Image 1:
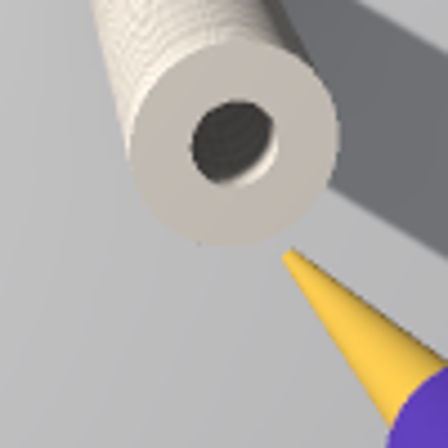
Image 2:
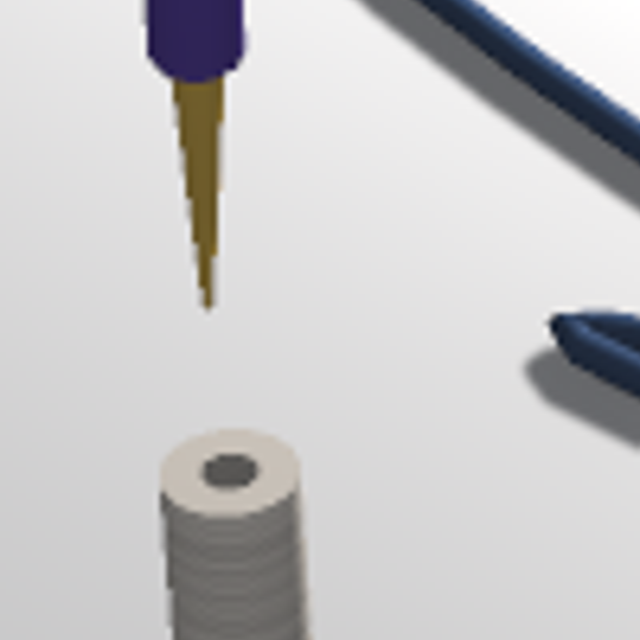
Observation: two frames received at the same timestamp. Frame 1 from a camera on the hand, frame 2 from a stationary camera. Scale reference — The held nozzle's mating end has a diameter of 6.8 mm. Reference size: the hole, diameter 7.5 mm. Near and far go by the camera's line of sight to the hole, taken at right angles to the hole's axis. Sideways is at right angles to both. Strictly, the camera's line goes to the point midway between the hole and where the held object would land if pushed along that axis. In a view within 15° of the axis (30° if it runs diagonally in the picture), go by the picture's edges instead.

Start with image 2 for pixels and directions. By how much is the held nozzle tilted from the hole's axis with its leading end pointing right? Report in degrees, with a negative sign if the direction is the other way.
-1
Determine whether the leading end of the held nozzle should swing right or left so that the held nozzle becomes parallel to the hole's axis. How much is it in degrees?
right, 1 degree
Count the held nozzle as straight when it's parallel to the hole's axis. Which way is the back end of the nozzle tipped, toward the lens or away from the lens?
Toward the lens
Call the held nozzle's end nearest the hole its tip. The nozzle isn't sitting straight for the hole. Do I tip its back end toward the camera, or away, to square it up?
Away
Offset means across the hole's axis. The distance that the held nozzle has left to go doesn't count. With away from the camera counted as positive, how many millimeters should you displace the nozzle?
1.3 mm
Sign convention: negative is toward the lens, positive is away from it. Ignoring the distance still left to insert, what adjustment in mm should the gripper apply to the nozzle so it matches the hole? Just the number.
1.3
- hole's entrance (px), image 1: [235, 143]
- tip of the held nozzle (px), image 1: [291, 258]
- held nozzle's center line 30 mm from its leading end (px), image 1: [413, 388]
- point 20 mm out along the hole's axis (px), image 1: [263, 218]
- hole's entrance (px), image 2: [229, 471]
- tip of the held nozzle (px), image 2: [208, 306]
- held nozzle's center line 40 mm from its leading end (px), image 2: [196, 60]
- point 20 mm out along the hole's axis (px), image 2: [219, 344]
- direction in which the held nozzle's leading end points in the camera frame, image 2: [-0.06, 0.72, 0.69]
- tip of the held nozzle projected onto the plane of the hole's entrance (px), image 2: [221, 478]
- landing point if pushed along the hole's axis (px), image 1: [250, 154]
